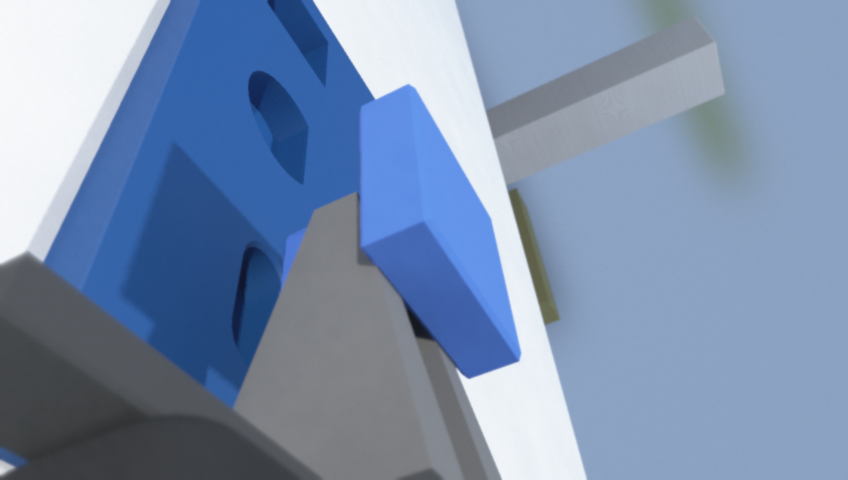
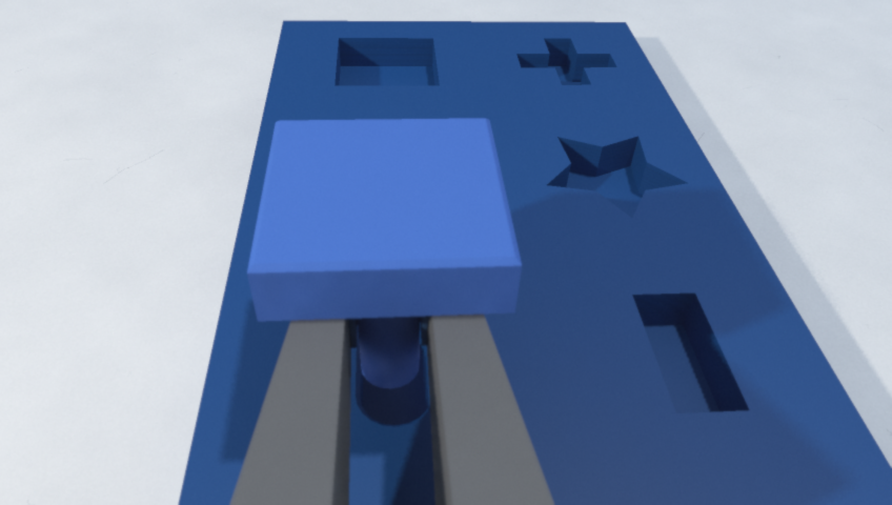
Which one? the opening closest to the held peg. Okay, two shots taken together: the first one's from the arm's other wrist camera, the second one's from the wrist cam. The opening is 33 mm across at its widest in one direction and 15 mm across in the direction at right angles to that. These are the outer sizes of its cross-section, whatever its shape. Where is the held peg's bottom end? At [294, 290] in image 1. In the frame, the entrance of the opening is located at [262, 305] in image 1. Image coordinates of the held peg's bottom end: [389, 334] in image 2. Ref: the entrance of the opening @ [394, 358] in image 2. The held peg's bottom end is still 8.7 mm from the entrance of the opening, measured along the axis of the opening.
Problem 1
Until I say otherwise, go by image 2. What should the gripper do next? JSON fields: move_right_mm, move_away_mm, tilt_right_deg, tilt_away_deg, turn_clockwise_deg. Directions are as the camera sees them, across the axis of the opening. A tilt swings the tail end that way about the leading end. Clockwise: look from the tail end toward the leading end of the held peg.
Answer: {"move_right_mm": 1.0, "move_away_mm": 0.6, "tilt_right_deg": 0, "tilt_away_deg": 0, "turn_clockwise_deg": 0}
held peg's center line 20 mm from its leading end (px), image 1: [377, 256]
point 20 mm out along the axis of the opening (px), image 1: [342, 272]
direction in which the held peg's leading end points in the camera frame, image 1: [-0.89, 0.37, 0.25]
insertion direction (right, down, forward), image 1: [-0.90, 0.37, 0.25]
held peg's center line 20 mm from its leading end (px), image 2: [387, 265]
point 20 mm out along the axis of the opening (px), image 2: [393, 295]
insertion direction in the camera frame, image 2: [-0.04, 0.73, 0.68]
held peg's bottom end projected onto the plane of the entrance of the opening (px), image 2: [390, 360]
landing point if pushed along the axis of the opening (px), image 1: [259, 305]
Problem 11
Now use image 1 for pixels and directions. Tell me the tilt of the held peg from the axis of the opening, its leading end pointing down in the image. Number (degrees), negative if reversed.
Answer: 0
